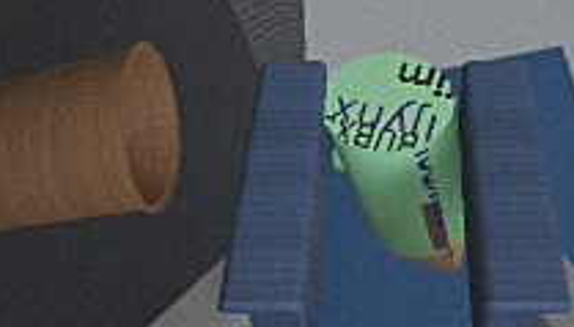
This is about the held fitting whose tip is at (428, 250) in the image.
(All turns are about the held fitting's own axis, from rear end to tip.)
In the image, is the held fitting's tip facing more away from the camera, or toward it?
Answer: Away
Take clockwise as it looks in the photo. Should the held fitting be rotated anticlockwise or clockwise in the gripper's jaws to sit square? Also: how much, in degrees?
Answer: 18 deg anticlockwise
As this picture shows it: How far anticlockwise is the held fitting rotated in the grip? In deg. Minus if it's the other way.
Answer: -18
